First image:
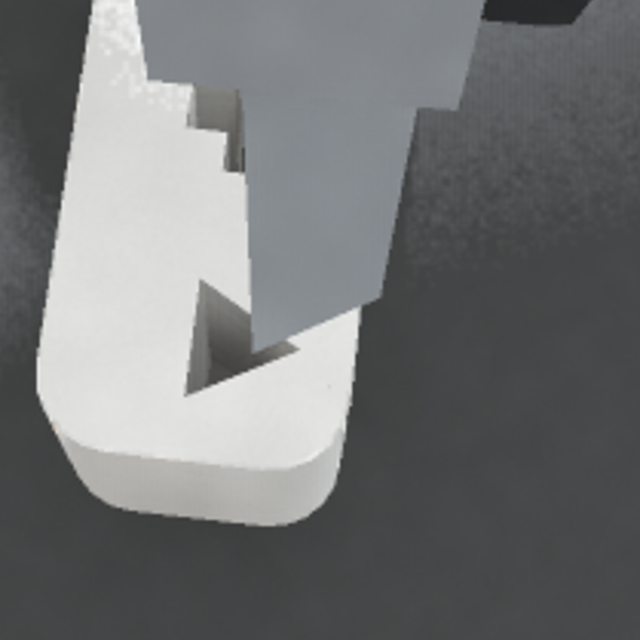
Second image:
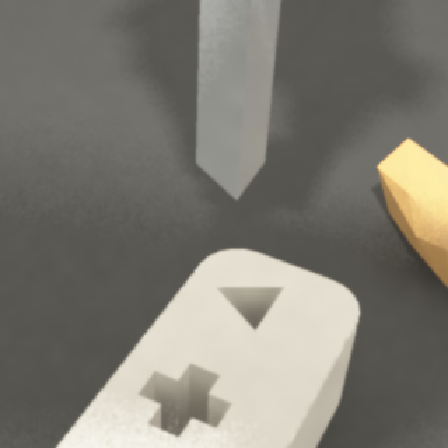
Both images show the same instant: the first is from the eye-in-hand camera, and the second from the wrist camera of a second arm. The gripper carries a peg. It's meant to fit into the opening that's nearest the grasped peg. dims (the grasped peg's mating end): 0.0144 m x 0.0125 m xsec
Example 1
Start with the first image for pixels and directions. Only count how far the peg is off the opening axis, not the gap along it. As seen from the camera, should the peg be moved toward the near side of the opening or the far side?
far
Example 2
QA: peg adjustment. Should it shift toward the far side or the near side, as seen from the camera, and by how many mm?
Far side, 5.7 mm
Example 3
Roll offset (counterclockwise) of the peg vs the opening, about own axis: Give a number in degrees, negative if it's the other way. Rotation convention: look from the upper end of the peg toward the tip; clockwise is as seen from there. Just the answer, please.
2
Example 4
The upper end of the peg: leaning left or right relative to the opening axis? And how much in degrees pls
0 degrees
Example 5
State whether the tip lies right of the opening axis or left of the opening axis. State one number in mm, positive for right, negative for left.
8.0
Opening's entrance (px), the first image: (228, 341)
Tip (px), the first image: (299, 290)
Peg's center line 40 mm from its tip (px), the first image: (309, 67)
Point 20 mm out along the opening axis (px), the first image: (222, 273)
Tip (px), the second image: (232, 174)
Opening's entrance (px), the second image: (252, 301)
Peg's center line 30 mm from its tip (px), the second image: (241, 39)
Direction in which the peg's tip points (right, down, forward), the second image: [-0.05, 0.69, 0.72]
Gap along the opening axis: 28.5 mm
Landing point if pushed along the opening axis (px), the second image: (225, 275)
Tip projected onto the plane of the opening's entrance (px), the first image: (294, 384)
